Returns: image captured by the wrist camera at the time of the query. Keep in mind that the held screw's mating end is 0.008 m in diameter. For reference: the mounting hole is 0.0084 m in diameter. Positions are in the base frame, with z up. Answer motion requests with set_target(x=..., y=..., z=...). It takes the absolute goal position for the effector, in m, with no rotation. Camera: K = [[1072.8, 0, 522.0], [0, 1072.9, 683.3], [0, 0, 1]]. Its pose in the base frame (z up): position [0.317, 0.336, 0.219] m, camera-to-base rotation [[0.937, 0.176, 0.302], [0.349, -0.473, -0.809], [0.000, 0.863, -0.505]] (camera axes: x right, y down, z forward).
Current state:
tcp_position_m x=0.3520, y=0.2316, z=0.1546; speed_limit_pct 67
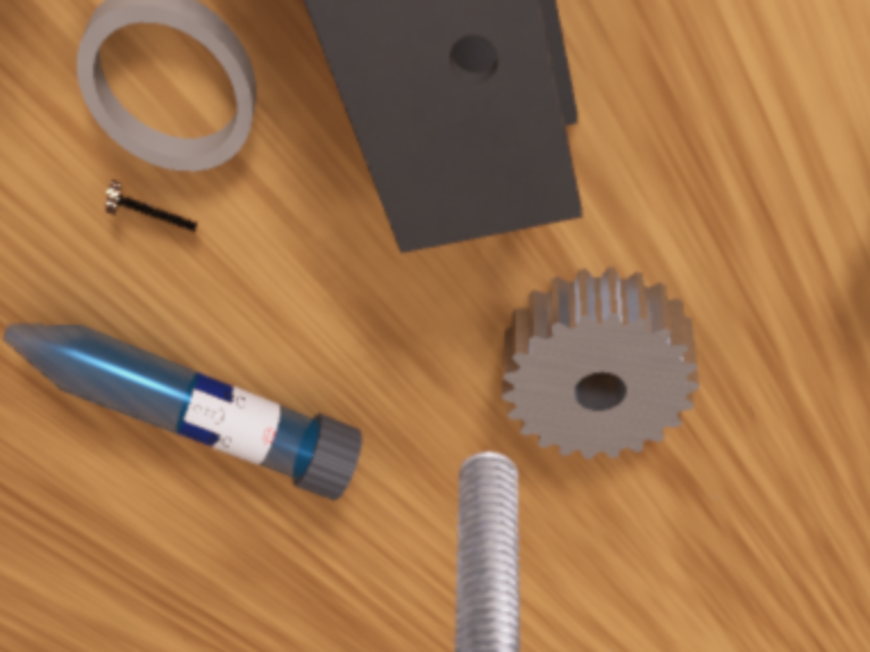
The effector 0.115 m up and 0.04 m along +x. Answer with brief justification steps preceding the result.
Now at x=0.3520, y=0.2316, z=0.1546
Move by x=0.0400, y=0.0000, z=0.1150
x: 0.3520 + 0.0400 = 0.3920
y: 0.2316 + 0.0000 = 0.2316
z: 0.1546 + 0.1150 = 0.2696
=> set_target(x=0.3920, y=0.2316, z=0.2696)

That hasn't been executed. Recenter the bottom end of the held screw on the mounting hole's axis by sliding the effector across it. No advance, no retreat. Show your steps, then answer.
Now at x=0.3520, y=0.2316, z=0.1546
Move by x=-0.0050, y=0.0027, z=0.0000
x: 0.3520 - 0.0050 = 0.3470
y: 0.2316 + 0.0027 = 0.2343
z: 0.1546 + 0.0000 = 0.1546
=> set_target(x=0.3470, y=0.2343, z=0.1546)
